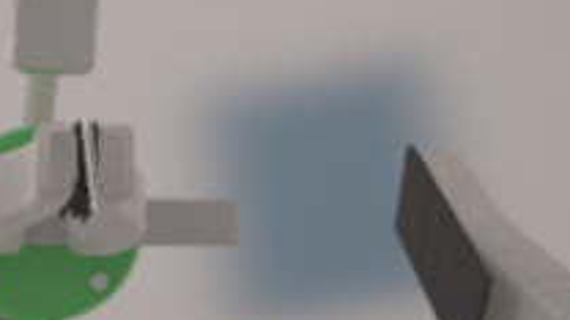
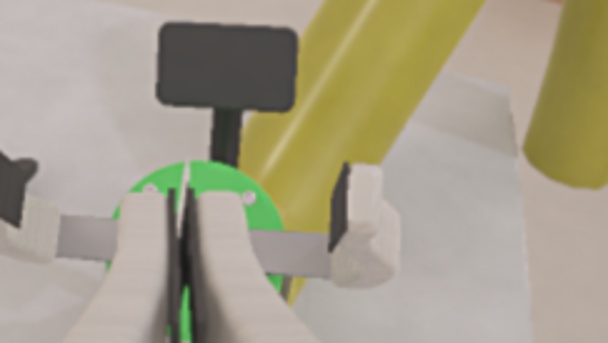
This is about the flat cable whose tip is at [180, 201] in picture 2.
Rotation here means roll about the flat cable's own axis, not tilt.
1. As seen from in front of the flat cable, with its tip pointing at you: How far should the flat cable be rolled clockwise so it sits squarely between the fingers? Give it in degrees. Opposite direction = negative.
7.0

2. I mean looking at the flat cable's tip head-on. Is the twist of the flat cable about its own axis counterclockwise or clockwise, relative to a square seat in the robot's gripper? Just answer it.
counterclockwise

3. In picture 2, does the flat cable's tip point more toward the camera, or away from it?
away

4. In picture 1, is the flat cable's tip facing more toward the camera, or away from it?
toward

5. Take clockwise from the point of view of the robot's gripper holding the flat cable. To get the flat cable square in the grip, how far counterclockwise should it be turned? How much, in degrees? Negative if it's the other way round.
7.0

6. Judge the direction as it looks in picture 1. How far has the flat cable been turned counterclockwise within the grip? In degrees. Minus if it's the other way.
7.0
